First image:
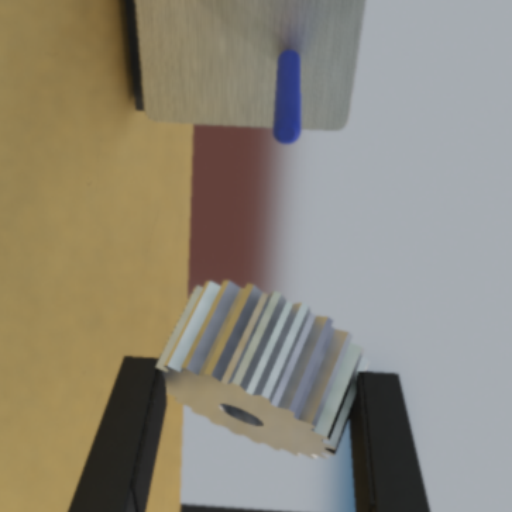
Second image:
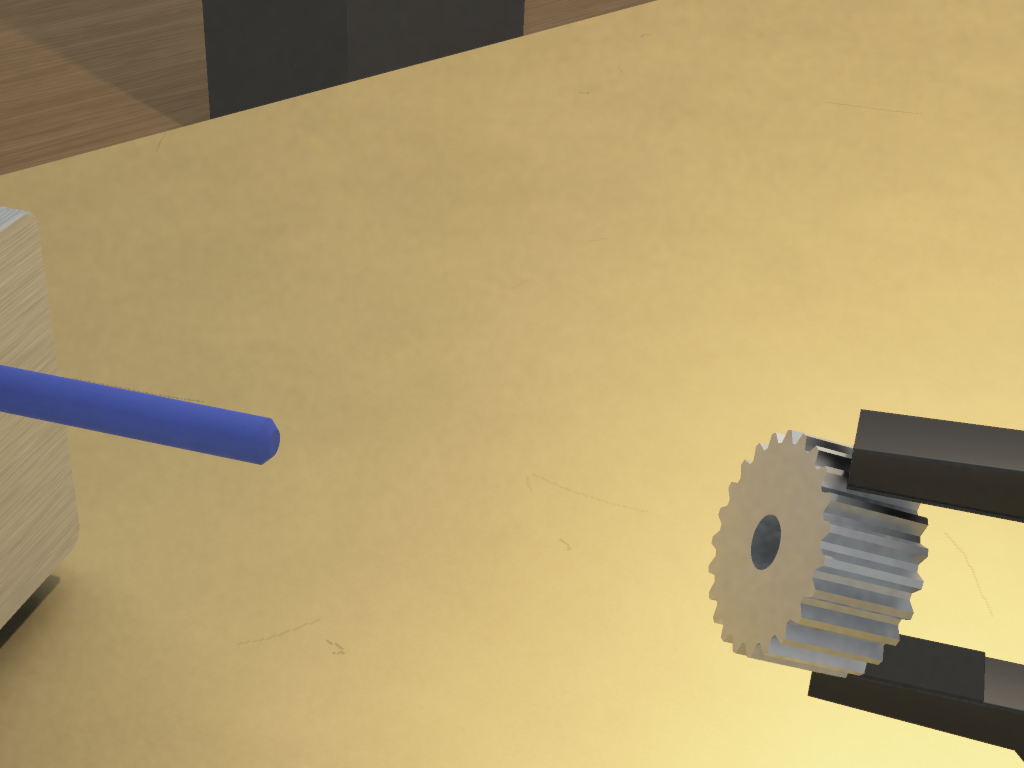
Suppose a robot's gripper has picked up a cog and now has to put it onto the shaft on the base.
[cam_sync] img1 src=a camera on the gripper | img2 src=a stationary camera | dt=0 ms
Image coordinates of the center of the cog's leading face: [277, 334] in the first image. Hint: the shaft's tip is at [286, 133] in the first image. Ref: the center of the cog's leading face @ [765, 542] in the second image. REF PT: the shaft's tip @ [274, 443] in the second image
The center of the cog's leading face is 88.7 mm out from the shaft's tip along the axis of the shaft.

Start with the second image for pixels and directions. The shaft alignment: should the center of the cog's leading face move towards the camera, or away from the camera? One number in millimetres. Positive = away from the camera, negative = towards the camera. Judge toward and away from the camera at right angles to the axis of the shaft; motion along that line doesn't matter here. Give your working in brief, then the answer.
The second image: leading end at [765, 542], shaft at [274, 443]
The first image: leading end at [277, 334], shaft at [286, 133]
Let g be the gap along the axis, d the offset away from the second image's camera, and s the offset downward in the second image
s ≈ 0.0 mm
In the second image it looks 83.0 mm out along the axis: 0.93 g + 0.36 d = 83.0
In the first image it looks -0.6 mm across the axis (right is positive): -0.62 d - 0.78 s = -0.6
Solving: g = 88.9 mm, d = 1.0 mm
So: -1.0
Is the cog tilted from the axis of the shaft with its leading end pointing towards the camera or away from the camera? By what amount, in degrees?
31 degrees towards
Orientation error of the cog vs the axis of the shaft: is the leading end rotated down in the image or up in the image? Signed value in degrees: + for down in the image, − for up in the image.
-2
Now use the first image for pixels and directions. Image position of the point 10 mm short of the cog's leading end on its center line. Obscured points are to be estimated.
[258, 377]
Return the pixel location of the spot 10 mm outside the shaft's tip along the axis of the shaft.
[286, 149]
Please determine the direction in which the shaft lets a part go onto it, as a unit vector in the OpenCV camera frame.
[0.07, -0.69, 0.72]
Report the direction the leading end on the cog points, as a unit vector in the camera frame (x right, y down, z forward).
[0.40, -0.85, 0.33]
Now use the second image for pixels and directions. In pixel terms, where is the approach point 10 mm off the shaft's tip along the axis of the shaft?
[326, 453]
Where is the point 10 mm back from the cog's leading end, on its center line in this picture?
[816, 554]
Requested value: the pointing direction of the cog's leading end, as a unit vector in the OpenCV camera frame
[-0.92, -0.24, -0.31]
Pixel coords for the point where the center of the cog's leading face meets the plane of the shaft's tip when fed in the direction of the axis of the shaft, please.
[276, 443]
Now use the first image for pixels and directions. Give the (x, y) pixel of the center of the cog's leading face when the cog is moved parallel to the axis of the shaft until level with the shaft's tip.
[284, 136]
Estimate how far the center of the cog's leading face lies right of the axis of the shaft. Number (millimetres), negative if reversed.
-0.6
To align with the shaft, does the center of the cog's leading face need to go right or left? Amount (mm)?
0.6 mm right
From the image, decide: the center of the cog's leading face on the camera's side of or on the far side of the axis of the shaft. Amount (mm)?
0.7 mm to the far side
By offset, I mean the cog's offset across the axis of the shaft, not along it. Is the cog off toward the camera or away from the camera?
away from the camera
